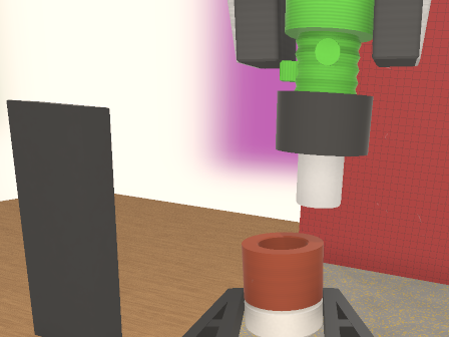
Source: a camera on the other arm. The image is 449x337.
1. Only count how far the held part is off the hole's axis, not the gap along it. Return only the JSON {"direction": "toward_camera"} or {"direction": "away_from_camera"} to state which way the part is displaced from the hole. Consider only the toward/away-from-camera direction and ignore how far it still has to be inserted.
{"direction": "away_from_camera"}

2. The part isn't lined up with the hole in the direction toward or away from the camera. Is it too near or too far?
Too far

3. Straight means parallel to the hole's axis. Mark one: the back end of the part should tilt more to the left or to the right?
left

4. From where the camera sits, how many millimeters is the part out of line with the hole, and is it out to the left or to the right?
9 mm, to the right

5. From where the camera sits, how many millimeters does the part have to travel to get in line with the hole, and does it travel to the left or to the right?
9 mm, to the left

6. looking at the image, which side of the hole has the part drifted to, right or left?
right
